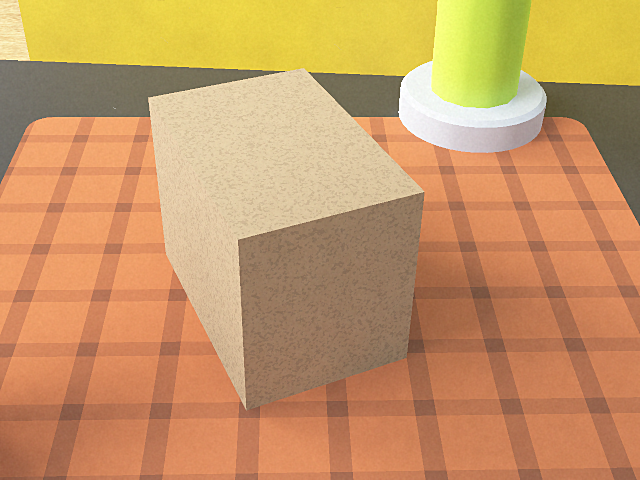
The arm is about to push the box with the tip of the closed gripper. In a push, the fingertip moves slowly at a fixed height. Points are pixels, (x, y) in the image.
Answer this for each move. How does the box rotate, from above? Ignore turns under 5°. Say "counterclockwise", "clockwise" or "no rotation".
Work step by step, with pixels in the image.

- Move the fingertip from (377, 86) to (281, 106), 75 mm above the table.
Center of mass: (277, 227)
Looking along the push, its line passes 47 mm right of the center of mass.
Pushing on the right turns it counterclockwise.
Answer: counterclockwise
